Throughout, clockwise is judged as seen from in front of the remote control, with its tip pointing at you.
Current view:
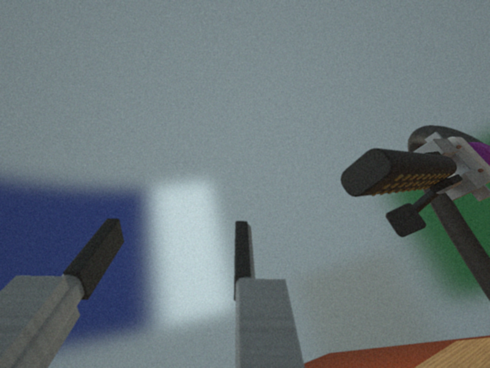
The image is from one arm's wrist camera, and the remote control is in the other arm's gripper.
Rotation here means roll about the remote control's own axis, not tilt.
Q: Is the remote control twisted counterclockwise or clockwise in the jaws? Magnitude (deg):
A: 3 degrees counterclockwise
